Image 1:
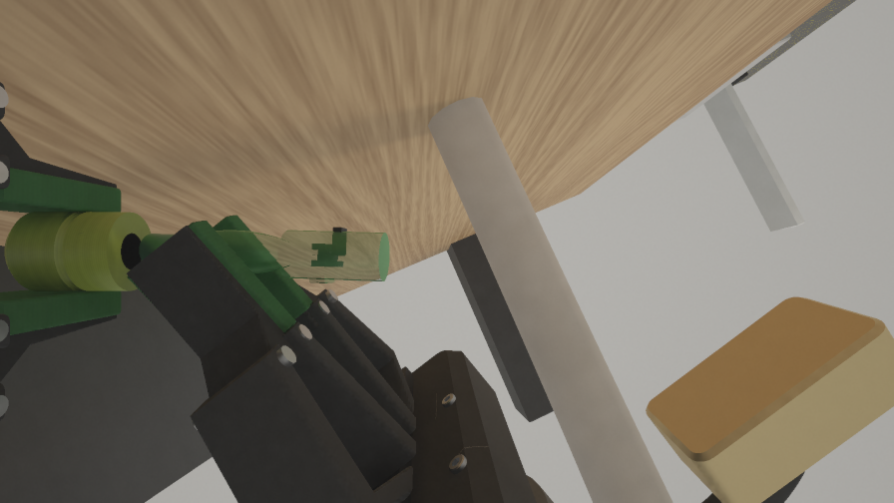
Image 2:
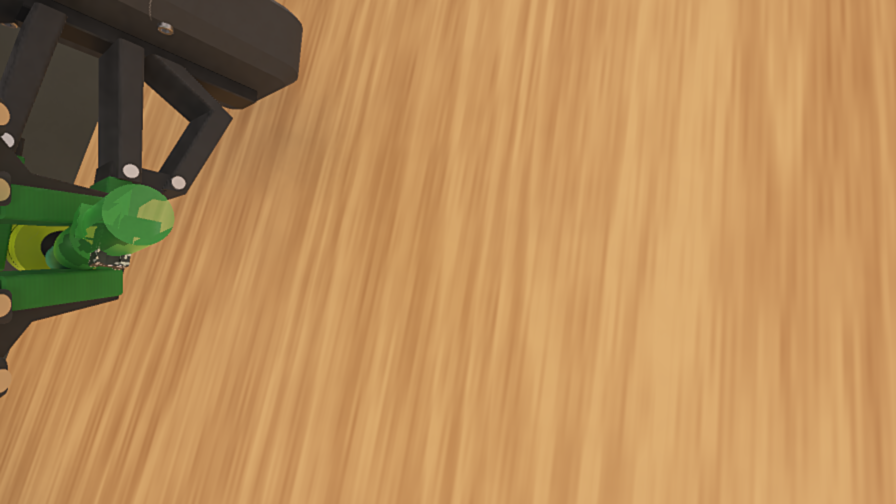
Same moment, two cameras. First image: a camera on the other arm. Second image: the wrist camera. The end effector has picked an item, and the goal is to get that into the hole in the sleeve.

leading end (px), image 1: (150, 249)
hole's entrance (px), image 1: (132, 251)
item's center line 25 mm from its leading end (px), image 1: (239, 252)
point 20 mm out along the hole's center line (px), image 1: (212, 251)
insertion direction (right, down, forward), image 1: [-1.00, 0.00, -0.10]
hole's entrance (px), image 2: (62, 246)
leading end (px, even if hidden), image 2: (64, 258)
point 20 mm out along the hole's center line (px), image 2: (79, 249)
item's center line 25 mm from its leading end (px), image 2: (87, 245)
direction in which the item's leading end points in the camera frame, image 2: [-0.77, 0.15, 0.62]
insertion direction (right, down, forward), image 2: [-0.78, -0.04, 0.63]
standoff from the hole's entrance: 2.9 mm
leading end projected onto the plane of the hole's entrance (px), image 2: (62, 258)
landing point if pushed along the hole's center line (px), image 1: (139, 249)
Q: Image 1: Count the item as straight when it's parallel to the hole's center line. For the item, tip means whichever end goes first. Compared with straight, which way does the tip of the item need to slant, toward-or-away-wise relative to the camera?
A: Toward the camera
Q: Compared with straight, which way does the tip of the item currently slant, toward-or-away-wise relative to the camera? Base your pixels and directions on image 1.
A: Away from the camera
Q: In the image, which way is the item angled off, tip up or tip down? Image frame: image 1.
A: Tip up
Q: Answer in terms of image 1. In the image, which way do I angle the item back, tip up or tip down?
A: Tip down
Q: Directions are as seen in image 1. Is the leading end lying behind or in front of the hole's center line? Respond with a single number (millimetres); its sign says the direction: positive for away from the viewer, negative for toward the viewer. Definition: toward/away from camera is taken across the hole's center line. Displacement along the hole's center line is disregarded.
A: +3.2
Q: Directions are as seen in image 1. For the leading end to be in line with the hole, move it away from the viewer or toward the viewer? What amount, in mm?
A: 3.2 mm toward
